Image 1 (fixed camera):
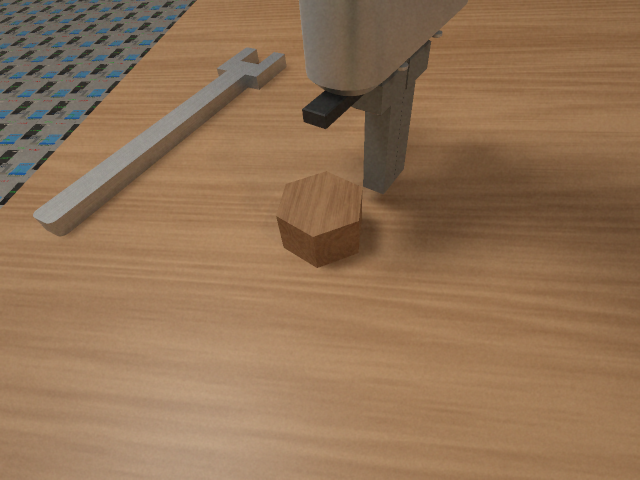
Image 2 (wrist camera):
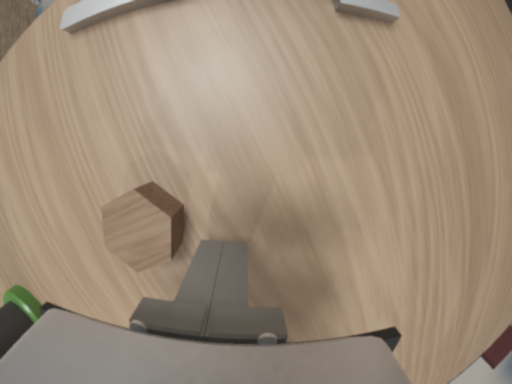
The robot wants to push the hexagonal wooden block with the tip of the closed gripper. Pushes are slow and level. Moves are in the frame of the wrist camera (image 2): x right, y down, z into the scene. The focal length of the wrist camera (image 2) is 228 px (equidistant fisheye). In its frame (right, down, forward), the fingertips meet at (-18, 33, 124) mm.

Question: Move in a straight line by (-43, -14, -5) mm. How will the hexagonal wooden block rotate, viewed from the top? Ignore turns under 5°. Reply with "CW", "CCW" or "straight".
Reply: straight

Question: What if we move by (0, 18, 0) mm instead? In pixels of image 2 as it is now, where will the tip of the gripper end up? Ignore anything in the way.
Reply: (225, 281)

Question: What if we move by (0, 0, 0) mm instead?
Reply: (223, 251)

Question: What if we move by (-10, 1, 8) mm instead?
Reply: (209, 249)

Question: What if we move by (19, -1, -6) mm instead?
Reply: (257, 253)
